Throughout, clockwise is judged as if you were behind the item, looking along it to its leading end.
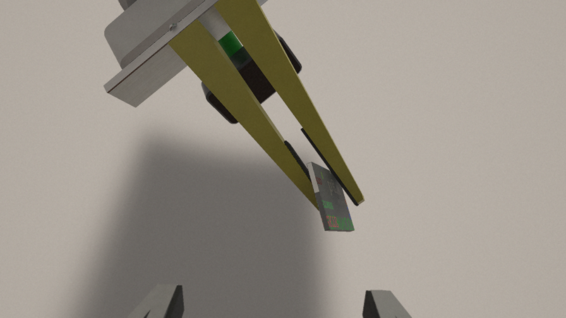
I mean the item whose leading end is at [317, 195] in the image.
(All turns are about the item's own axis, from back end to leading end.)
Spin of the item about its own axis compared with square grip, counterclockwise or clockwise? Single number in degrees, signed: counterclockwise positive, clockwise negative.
19.0
